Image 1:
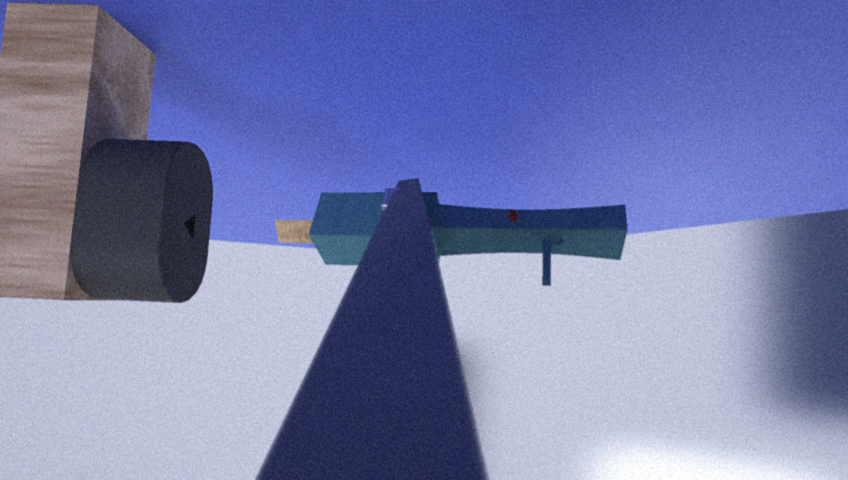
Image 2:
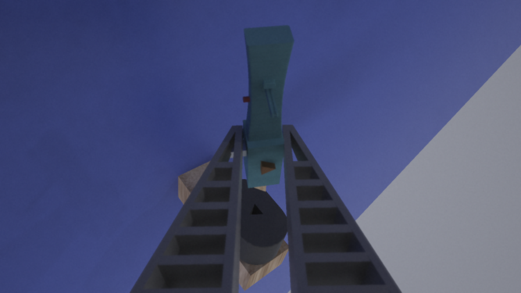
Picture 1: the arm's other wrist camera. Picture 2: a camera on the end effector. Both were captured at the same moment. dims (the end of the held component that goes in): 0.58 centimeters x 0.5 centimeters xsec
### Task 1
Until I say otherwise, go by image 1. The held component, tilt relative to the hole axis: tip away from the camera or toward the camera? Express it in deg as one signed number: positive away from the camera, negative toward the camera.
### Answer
+10

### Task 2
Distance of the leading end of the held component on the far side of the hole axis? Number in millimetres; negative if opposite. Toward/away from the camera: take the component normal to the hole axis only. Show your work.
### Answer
Image 1: tip at [279, 228], hole at [191, 225]
Image 2: tip at [260, 186], hole at [255, 210]
Let g be the gap along the axis, d the offset away from image 1's camera, and s the offset downward in image 1
s ≈ -0.2 mm
In image 1 it looks 18.6 mm out along the axis: 0.91 g + 0.42 d = 18.6
In image 2 it looks -1.1 mm across the axis (right is positive): 0.51 d + 0.86 s = -1.1
Solving: g = 21.3 mm, d = -1.8 mm
Answer: -1.8

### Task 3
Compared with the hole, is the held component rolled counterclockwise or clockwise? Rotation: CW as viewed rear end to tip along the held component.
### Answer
Clockwise

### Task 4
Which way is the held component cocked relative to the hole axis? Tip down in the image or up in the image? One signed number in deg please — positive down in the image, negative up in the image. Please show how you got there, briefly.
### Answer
Tip at [279, 228]
50 mm back along its center line: [498, 231]
If it were straight, that would be at [497, 237]
The difference has a component of 6.1 px up in the image
At about 4.57 px/mm, that's 6.1 / 4.57 = 1.3 mm
Its rear end leans asin(1.3 / 50) = 1° that way, so its tip points down in the image
Answer: +1
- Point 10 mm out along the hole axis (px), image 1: [233, 227]
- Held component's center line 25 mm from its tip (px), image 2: [262, 152]
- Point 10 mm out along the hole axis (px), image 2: [259, 199]
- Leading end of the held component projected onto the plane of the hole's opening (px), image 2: [252, 212]
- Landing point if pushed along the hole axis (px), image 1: [187, 224]

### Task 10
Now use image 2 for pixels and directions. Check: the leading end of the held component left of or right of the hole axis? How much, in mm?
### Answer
1.1 mm left

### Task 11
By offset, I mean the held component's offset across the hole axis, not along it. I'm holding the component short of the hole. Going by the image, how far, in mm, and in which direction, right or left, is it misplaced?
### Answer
1.1 mm, left
